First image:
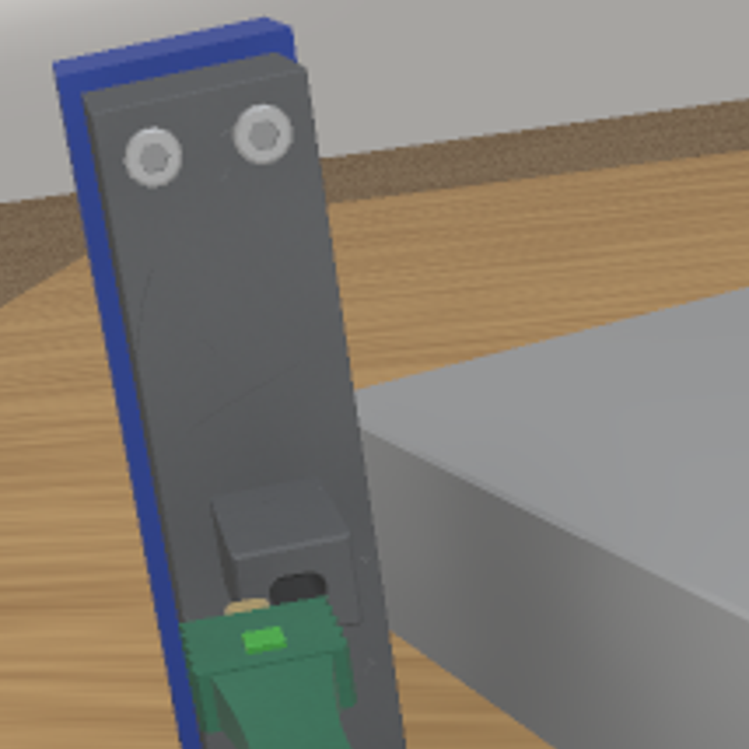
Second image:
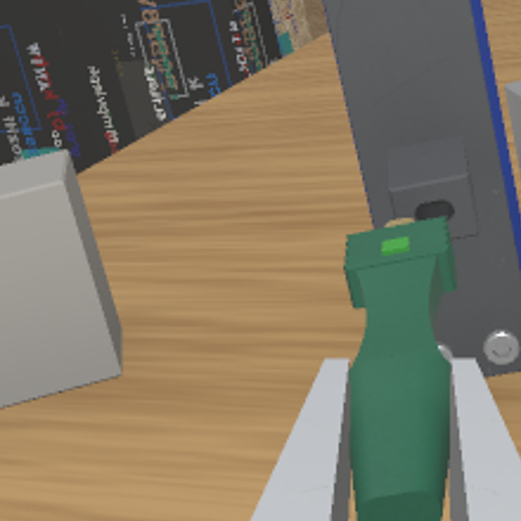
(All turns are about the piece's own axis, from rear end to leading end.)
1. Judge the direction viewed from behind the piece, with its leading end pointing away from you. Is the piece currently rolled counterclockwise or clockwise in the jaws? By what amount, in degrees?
Counterclockwise, 12 deg
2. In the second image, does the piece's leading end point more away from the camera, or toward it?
Away
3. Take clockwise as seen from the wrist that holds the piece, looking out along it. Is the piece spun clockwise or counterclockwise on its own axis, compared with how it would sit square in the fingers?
Counterclockwise
